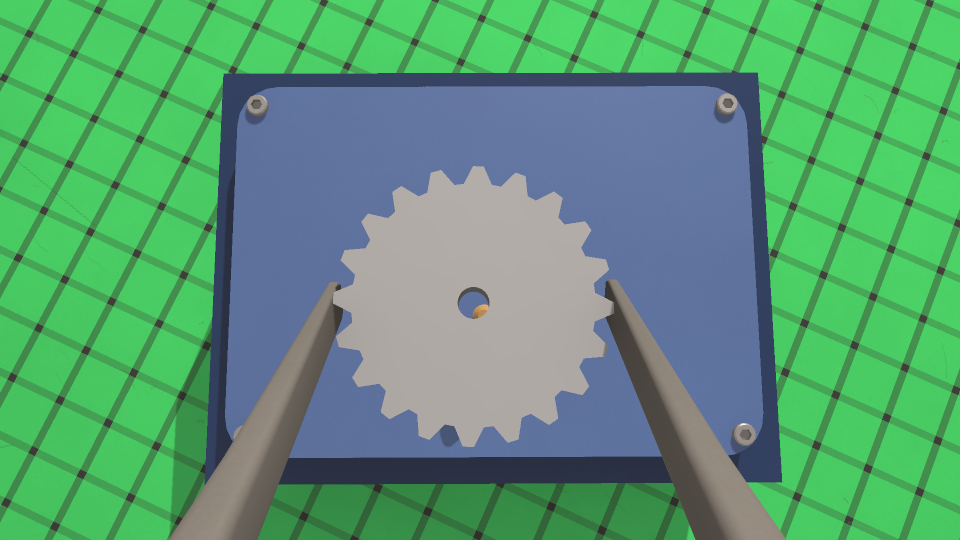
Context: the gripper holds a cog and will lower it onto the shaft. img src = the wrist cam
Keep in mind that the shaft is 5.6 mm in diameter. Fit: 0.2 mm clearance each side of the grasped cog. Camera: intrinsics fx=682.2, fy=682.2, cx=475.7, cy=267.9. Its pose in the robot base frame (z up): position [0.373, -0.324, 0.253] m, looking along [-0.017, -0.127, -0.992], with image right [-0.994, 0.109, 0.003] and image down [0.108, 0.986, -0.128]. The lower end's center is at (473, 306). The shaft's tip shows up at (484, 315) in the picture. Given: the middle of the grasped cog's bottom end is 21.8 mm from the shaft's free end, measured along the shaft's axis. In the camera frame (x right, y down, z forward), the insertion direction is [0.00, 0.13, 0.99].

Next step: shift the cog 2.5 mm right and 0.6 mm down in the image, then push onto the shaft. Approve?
Yes. It's already straight, so go ahead.

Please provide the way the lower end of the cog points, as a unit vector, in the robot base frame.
[0.00, 0.00, -1.00]

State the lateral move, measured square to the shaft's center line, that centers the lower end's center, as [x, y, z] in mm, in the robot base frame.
[-2.4, 0.9, 0.0]

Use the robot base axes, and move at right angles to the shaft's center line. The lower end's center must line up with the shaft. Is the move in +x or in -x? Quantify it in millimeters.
-x, 2.4 mm

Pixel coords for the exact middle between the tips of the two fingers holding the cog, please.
(473, 296)

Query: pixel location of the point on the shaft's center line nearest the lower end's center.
(485, 309)
